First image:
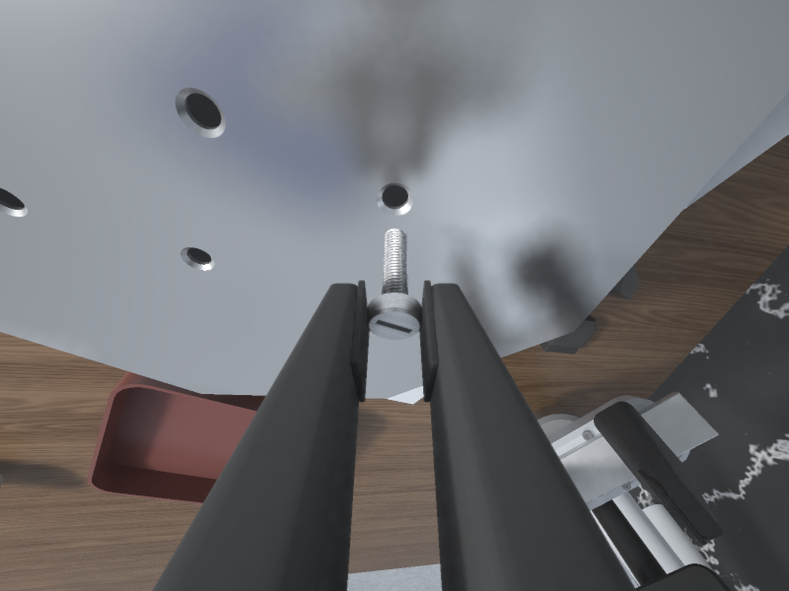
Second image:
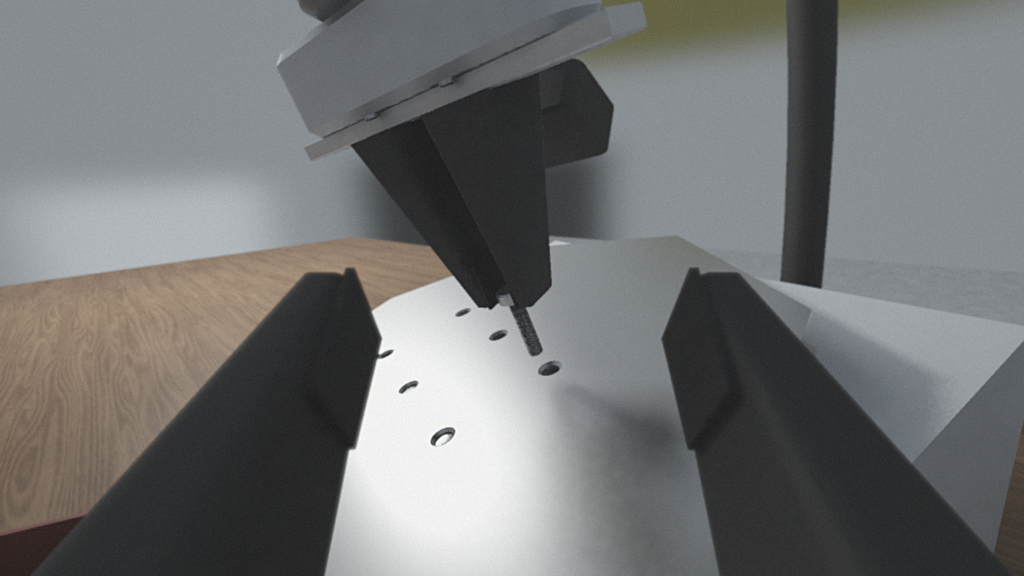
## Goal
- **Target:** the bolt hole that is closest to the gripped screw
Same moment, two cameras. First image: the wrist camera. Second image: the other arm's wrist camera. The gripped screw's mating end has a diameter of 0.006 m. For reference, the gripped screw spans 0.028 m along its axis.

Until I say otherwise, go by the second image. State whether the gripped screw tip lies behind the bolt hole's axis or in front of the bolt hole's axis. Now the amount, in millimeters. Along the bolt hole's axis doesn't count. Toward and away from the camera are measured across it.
in front, 3.2 mm
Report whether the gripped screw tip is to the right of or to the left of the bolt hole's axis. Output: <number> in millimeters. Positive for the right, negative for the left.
-2.7
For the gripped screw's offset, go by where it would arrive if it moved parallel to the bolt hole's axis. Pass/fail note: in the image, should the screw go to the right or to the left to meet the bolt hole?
To the right
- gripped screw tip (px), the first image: (395, 236)
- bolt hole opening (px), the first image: (395, 200)
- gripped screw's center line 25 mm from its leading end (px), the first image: (394, 313)
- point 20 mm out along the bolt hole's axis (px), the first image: (395, 247)
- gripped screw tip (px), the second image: (536, 352)
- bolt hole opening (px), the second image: (549, 368)
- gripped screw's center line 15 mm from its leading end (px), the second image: (522, 319)
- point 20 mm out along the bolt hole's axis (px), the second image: (533, 325)
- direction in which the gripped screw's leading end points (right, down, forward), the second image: [0.35, 0.86, 0.37]
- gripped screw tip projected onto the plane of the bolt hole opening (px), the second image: (544, 374)
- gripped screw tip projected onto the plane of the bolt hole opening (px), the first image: (395, 213)
